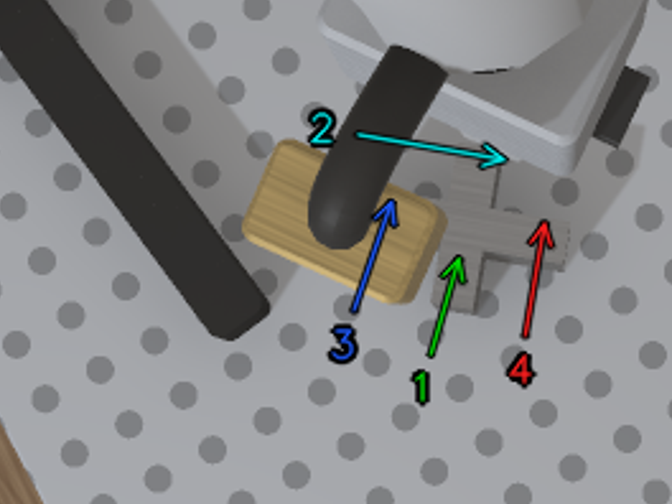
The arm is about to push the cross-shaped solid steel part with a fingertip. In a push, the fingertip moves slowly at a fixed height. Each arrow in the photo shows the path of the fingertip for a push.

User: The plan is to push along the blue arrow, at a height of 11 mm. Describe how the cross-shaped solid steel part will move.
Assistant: It slides, and turns clockwise by about 30° (seen from above).
